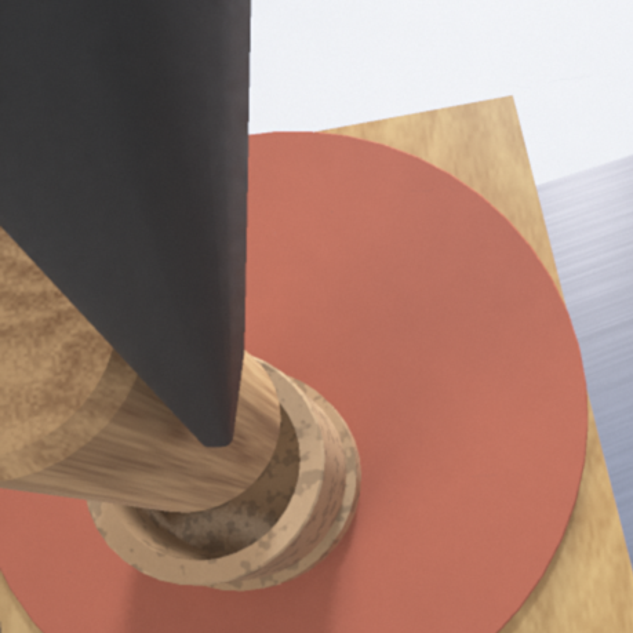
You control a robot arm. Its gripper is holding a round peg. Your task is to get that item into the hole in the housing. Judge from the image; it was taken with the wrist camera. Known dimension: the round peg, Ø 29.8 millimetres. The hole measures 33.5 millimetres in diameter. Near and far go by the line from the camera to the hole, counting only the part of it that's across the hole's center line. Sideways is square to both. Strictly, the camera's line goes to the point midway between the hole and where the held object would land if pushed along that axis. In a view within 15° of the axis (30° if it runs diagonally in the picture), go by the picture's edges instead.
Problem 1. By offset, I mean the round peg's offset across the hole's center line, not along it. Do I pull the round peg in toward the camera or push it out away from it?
Pull it in toward the camera, 2.2 mm.

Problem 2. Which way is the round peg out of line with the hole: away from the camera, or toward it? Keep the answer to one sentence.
It is out of line away from the camera.

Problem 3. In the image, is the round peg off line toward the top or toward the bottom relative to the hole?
Toward the top

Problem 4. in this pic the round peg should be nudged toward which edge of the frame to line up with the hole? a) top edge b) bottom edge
b

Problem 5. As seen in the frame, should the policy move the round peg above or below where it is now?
Below
